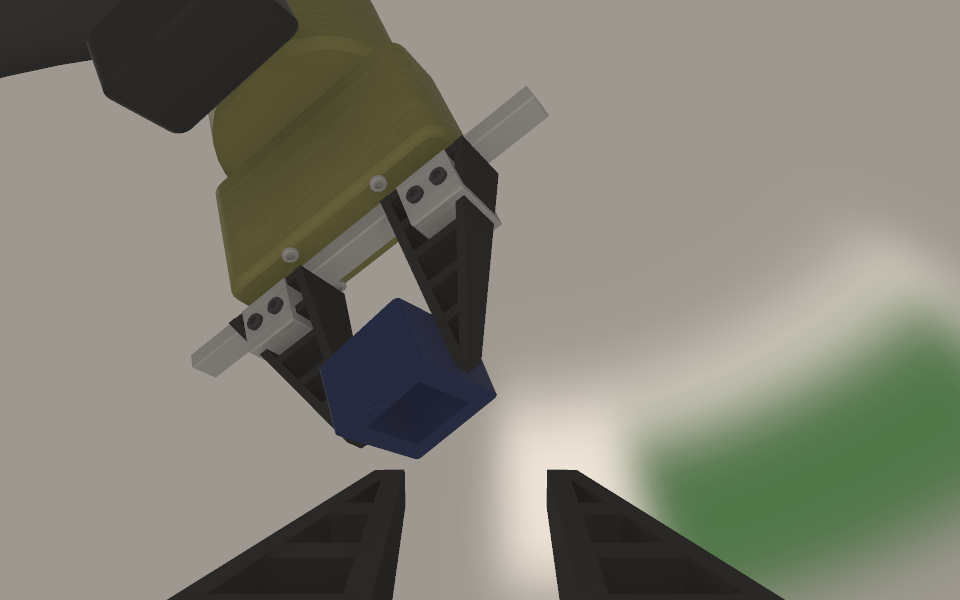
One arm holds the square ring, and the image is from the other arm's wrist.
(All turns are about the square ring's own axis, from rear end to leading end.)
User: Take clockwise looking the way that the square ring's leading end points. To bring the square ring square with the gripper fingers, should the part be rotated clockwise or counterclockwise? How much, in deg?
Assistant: counterclockwise, 7°
